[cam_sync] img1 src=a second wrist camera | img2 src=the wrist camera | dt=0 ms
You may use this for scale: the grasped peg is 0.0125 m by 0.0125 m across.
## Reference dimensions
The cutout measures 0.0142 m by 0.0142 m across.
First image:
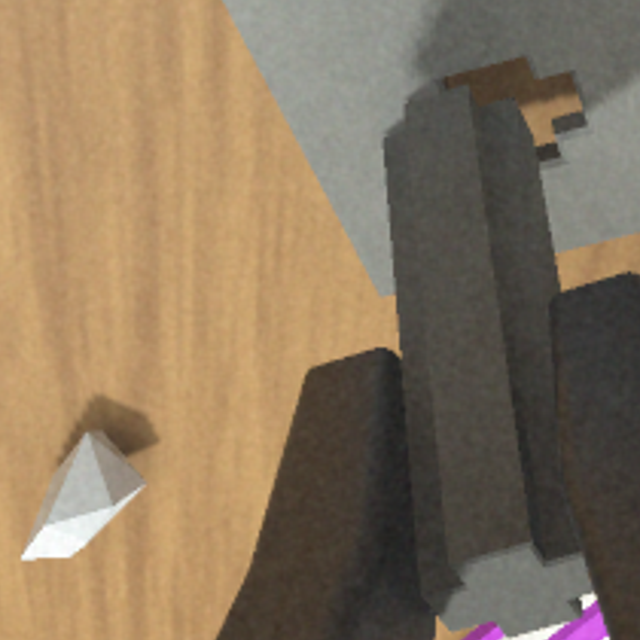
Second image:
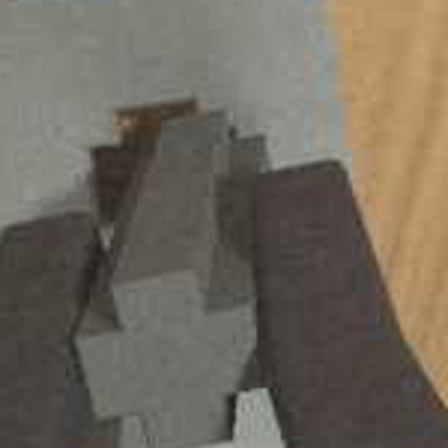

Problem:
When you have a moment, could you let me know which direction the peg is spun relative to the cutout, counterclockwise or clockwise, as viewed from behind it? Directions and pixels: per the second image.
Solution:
Counterclockwise

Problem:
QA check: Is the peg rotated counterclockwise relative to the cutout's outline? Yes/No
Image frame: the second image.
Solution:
Yes

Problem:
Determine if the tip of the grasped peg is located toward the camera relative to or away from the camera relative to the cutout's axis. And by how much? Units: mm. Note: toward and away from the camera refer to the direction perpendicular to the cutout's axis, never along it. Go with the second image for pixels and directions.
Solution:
Toward, 1.4 mm
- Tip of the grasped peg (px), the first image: (458, 135)
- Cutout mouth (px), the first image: (504, 123)
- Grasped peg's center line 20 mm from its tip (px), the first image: (482, 318)
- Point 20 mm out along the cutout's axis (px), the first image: (531, 304)
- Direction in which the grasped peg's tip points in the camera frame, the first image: [-0.13, -0.66, 0.74]
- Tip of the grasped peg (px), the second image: (208, 175)
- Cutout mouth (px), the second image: (165, 178)
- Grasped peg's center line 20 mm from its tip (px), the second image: (194, 247)
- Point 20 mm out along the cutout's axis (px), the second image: (146, 252)
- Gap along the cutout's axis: 0.2 mm
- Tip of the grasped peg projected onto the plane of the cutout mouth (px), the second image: (208, 174)
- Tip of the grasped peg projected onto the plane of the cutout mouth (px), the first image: (458, 133)
